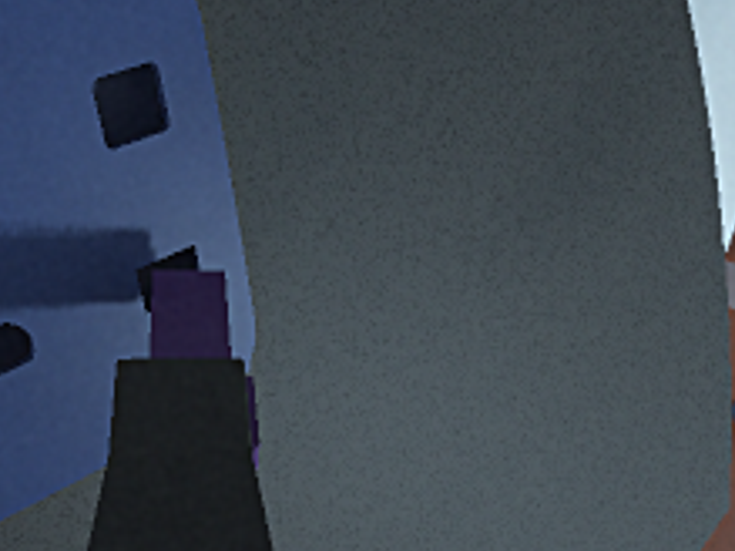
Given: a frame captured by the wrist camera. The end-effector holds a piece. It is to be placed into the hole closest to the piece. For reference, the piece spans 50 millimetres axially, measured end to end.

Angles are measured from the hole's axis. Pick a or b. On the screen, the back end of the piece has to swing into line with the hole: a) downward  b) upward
b
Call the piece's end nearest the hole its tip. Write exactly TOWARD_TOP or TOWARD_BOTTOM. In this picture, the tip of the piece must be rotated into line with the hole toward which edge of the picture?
TOWARD_BOTTOM
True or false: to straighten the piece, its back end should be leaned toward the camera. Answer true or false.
false
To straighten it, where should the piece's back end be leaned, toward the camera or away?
It should be leaned away from the camera.
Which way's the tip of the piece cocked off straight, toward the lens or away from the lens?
Away
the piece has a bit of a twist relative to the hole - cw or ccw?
cw
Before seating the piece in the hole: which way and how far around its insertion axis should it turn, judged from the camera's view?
counterclockwise 8°
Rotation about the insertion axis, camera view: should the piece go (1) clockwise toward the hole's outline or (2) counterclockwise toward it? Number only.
2
